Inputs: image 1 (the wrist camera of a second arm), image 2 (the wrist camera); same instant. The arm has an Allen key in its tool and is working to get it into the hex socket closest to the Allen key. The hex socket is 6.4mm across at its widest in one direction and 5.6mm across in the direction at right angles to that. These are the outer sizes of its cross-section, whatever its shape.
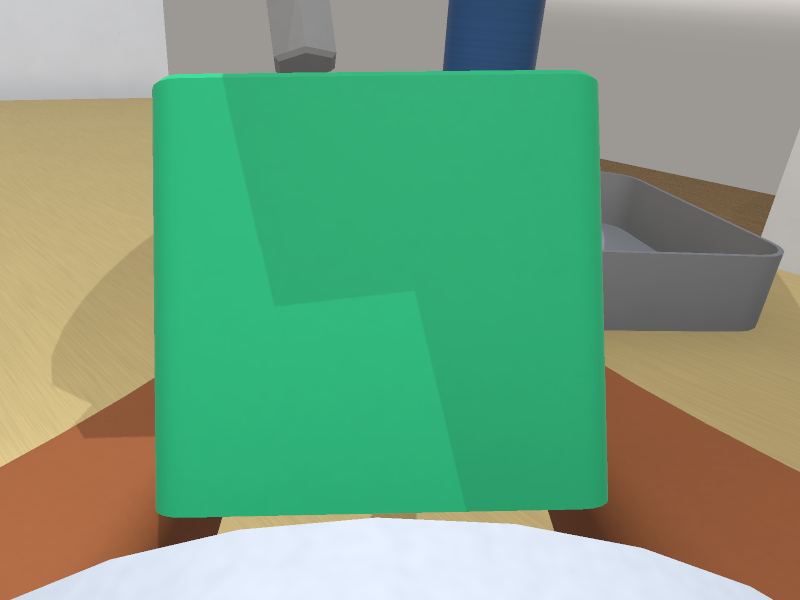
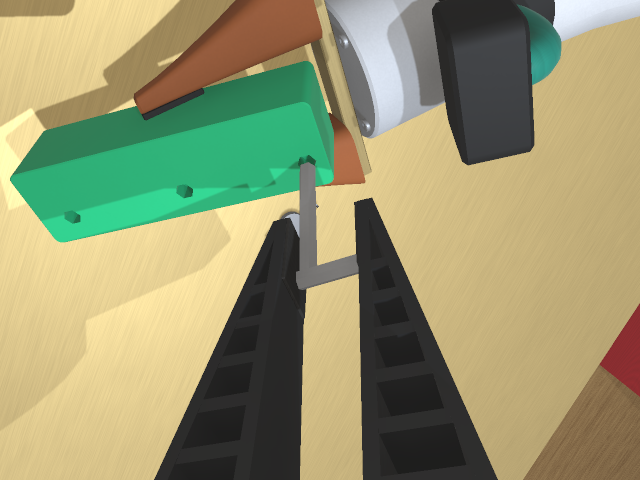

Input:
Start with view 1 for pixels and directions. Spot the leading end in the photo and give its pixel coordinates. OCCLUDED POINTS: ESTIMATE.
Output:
(305, 66)
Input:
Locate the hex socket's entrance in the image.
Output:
(307, 106)
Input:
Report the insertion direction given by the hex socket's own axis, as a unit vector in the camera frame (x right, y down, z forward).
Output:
[0.02, 1.00, -0.02]
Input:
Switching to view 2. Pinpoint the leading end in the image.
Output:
(307, 168)
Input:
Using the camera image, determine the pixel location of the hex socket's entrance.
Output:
(306, 162)
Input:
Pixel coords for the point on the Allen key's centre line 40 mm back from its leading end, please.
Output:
(308, 261)
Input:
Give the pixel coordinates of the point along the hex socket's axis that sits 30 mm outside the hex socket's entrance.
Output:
(303, 220)
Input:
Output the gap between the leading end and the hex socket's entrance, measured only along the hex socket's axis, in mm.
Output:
3 mm
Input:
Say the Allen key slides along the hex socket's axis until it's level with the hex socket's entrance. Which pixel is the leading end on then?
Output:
(307, 162)
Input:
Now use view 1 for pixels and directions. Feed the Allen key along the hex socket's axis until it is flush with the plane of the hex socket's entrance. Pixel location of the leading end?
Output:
(306, 105)
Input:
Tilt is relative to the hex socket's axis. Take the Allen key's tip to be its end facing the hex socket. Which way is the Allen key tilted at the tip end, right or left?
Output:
Right
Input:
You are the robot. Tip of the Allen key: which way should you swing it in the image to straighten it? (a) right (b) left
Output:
b
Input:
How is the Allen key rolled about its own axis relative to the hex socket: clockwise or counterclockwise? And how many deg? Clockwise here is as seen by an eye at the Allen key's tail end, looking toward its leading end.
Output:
Counterclockwise, 7.8°
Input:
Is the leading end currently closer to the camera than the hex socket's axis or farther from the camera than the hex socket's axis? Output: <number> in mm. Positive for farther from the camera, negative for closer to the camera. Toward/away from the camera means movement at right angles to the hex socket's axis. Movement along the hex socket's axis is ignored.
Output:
0
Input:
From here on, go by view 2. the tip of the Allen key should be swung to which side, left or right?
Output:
right
